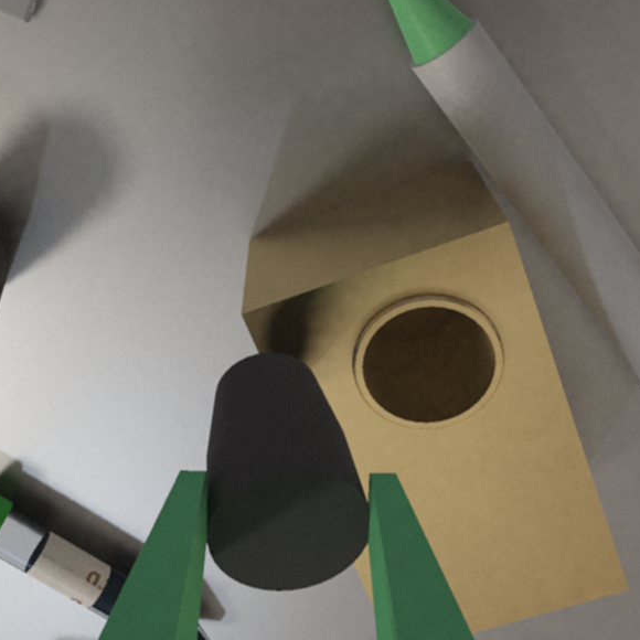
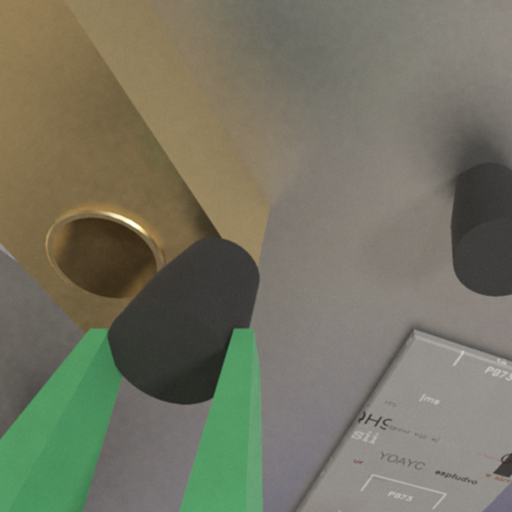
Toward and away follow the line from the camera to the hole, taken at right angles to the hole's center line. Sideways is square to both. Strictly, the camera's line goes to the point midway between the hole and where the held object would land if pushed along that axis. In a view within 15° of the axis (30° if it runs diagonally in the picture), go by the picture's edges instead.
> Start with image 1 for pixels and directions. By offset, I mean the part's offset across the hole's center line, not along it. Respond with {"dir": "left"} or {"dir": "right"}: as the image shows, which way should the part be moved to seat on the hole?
{"dir": "right"}
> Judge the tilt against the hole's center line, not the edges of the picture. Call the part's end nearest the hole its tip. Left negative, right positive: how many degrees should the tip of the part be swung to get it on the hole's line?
7°
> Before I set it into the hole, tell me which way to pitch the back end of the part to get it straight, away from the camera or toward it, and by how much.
Toward the camera by 8°
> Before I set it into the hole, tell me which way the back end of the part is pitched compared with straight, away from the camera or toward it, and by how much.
Away from the camera by 8°
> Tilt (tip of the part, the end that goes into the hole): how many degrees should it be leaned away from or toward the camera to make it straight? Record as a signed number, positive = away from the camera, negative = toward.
8°
